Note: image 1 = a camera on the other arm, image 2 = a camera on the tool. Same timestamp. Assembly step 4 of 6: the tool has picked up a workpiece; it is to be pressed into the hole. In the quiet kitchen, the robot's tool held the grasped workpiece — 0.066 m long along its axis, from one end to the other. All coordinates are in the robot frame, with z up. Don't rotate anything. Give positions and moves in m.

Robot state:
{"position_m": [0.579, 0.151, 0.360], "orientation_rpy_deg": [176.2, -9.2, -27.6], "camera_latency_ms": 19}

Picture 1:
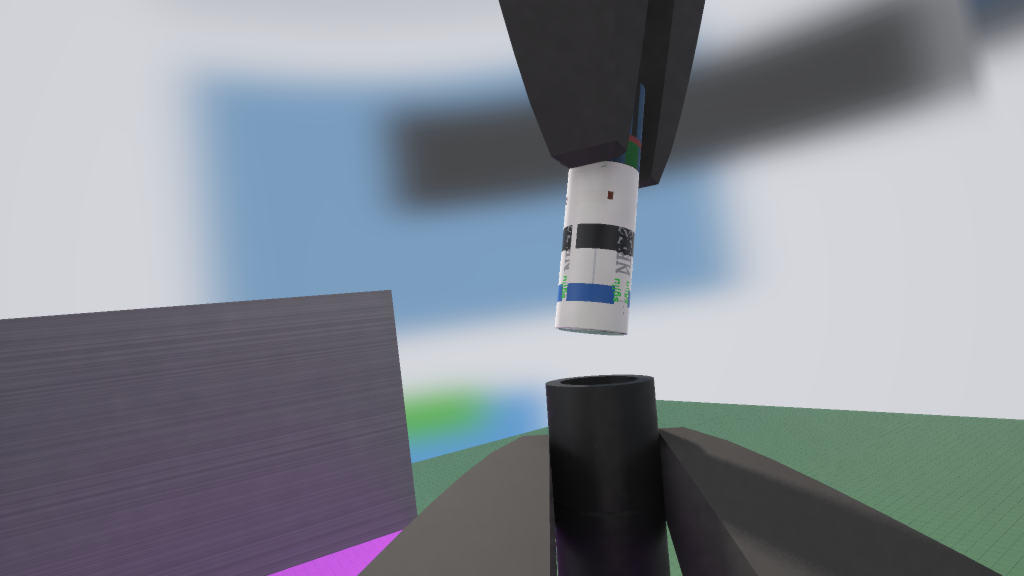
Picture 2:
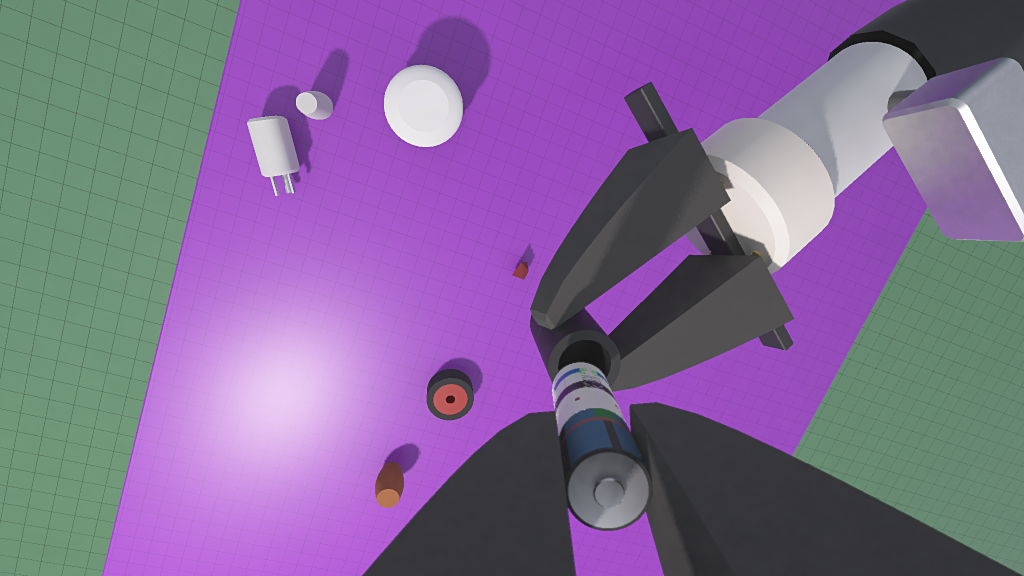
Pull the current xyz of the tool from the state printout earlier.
[0.579, 0.151, 0.360]

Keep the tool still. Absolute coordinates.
[0.579, 0.151, 0.360]
